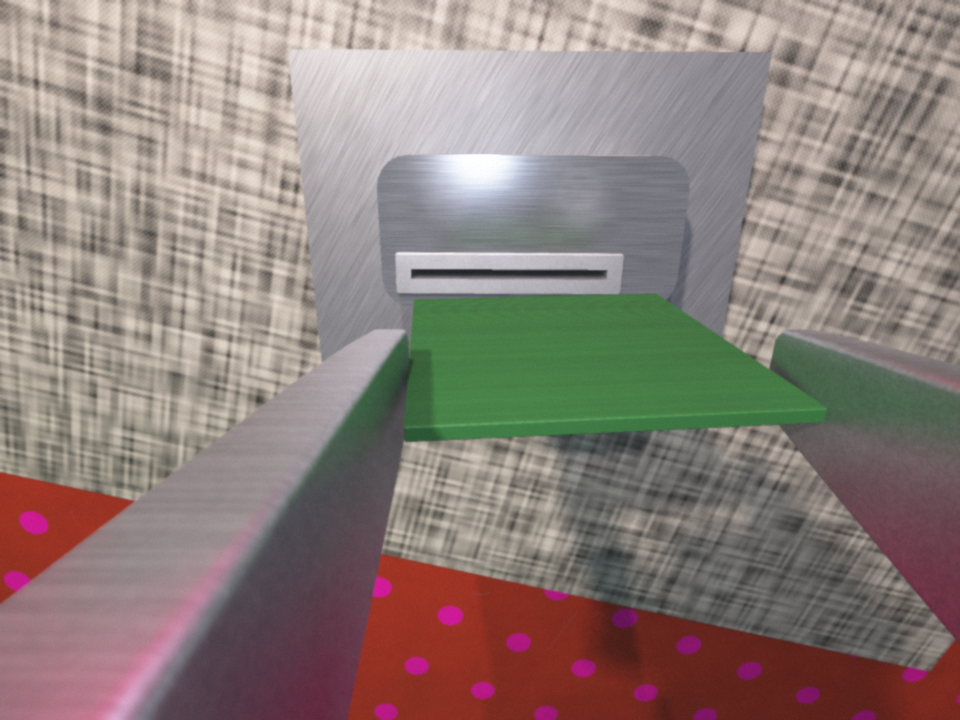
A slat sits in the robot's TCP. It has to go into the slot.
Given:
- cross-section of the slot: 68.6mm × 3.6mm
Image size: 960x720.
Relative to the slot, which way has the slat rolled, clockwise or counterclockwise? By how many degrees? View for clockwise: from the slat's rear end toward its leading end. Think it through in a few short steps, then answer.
Across its leading end, its midline runs from (415, 303) to (654, 297)
Matched to the slot, that would run from (414, 303) to (654, 298)
So it's rolled about 0°
=> 0°

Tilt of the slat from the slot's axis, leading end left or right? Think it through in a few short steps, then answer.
Leading end at (537, 300)
50 mm back along its center line: (586, 372)
If it were straight, that would be at (562, 369)
The difference has a component of 23.9 px right
At about 5.23 px/mm, that's 23.9 / 5.23 = 4.6 mm
Its rear end leans asin(4.6 / 50) = 5° that way, so its leading end points left
=> left

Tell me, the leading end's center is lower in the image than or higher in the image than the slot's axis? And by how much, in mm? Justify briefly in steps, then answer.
Leading end at (537, 300), slot at (509, 274)
Gap along the axis ≈ 41.5 mm
Pushed straight in, it lands at (525, 269)
Its miss has a component of 4.7 px up in the image
Scale that way ≈ 2.84 px/mm
Offset = 4.7 / 2.84 = 1.7 mm
=> 1.7 mm higher

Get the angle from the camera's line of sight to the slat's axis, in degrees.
19

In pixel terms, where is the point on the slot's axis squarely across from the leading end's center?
(516, 306)
